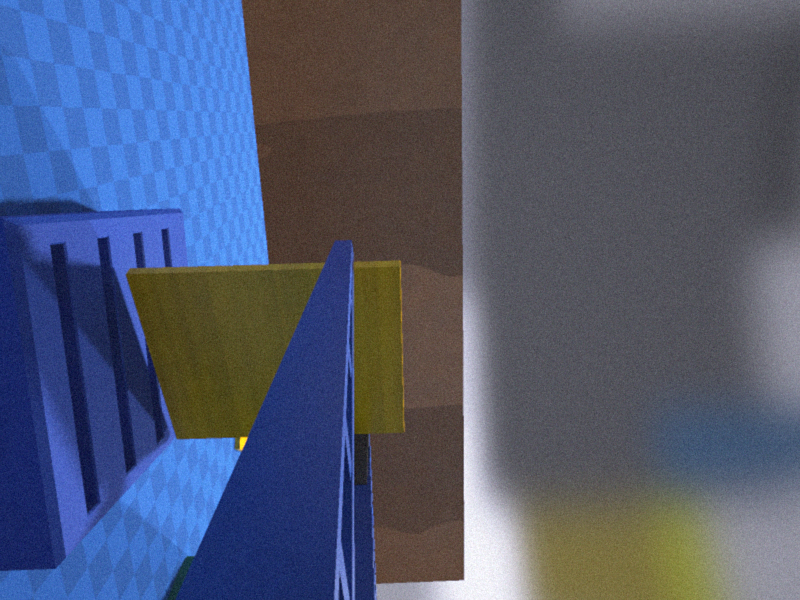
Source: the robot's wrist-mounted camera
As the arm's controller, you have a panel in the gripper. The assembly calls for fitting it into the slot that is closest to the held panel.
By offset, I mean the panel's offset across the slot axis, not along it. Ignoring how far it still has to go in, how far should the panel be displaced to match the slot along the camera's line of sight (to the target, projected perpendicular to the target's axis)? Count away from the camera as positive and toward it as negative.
+2.7 mm

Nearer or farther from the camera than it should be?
nearer

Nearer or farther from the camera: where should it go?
farther

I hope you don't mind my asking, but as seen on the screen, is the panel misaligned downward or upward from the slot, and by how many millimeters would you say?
Downward, 6.3 mm

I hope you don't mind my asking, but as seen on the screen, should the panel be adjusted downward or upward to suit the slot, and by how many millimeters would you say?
Upward, 6.3 mm

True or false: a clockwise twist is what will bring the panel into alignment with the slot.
True

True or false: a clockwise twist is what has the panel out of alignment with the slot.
False
